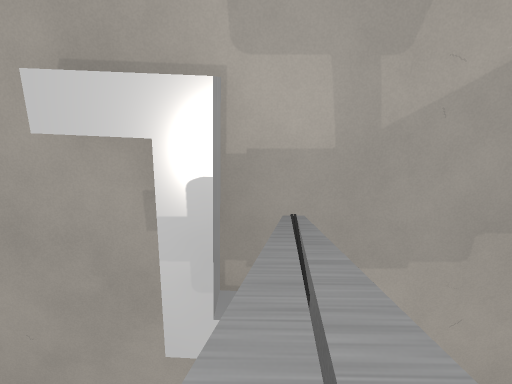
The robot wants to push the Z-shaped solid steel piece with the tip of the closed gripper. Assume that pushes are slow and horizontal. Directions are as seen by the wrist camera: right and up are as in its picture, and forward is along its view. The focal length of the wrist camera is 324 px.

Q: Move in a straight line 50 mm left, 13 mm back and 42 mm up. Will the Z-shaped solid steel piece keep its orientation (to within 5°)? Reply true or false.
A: false

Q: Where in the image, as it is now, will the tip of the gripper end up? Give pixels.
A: (140, 109)

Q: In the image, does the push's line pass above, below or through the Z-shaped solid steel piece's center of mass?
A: Above it

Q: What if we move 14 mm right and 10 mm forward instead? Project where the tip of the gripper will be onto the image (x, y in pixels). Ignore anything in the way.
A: (326, 231)

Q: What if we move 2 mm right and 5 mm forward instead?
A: (297, 233)
